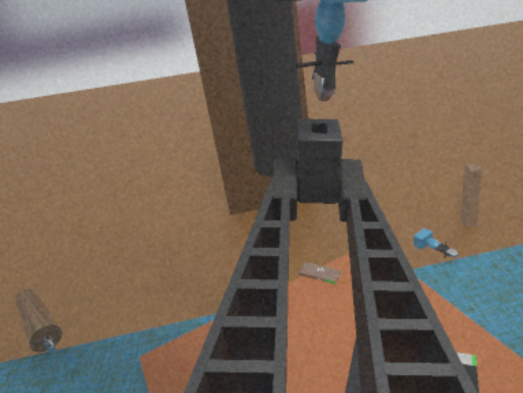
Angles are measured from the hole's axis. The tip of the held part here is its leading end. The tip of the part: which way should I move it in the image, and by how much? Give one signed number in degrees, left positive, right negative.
-3°
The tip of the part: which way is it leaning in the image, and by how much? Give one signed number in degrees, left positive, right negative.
3°
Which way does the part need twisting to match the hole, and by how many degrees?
Clockwise, 25°
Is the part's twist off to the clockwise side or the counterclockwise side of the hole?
counterclockwise
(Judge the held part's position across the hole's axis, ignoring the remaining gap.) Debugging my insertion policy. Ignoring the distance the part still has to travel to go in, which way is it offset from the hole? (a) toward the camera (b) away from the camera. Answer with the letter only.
a
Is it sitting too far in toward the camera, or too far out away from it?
Too far in toward the camera
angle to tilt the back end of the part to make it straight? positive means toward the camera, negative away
-5°
